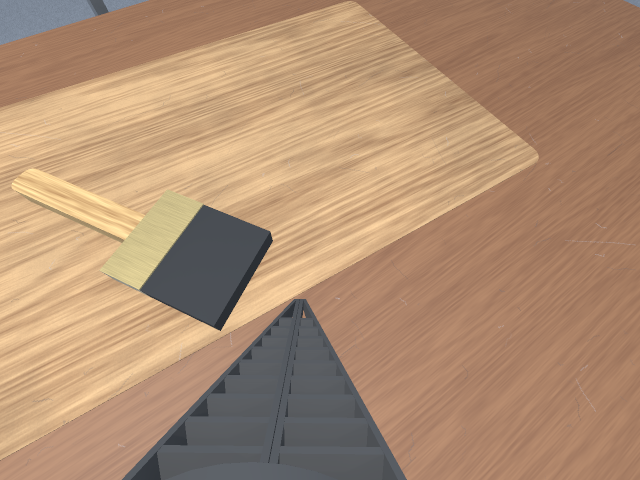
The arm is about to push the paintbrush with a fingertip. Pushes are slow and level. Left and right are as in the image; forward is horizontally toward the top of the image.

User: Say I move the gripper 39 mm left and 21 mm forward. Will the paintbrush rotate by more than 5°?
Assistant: No.

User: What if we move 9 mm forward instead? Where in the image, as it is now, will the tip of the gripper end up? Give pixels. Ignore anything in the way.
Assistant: (300, 287)

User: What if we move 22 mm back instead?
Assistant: (298, 345)
